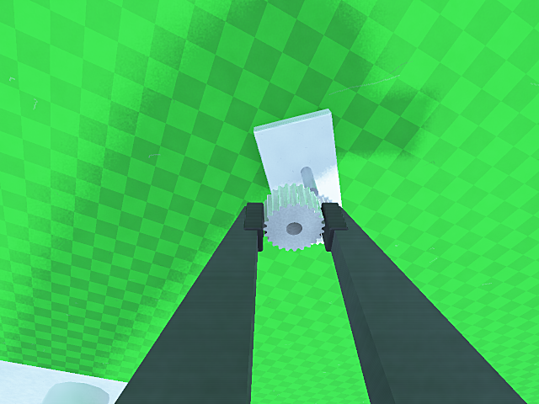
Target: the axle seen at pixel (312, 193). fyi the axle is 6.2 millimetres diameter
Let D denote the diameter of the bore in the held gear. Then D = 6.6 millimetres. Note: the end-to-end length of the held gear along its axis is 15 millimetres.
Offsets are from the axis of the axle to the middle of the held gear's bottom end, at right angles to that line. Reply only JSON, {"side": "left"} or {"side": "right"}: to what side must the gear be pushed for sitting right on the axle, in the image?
{"side": "right"}

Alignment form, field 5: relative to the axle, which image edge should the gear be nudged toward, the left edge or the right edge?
Right edge

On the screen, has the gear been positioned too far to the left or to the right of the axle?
It has been positioned too far to the left.

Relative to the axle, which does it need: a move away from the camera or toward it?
away

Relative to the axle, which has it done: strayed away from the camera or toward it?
toward
